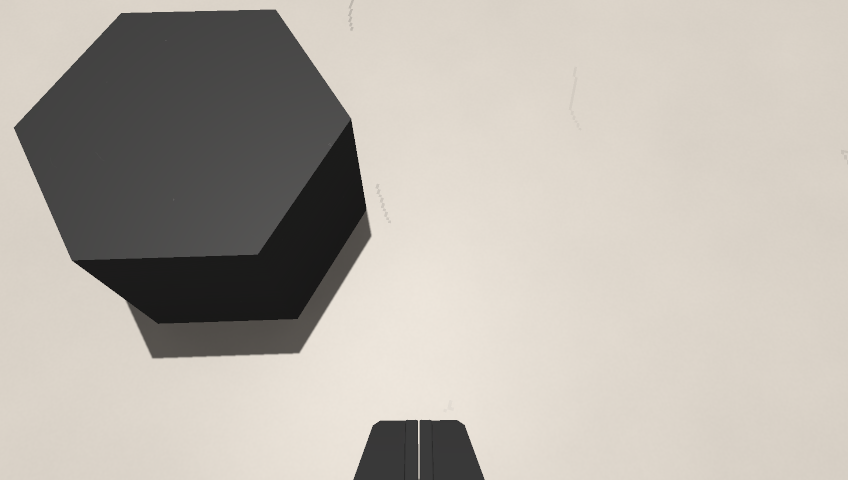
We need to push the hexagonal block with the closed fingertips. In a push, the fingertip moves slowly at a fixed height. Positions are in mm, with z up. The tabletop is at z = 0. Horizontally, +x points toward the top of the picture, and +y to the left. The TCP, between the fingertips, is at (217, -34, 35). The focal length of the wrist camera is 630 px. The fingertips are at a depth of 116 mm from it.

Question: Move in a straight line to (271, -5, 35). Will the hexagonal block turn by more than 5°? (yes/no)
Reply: yes

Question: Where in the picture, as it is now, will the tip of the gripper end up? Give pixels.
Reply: (284, 173)

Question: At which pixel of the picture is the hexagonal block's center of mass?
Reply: (214, 174)
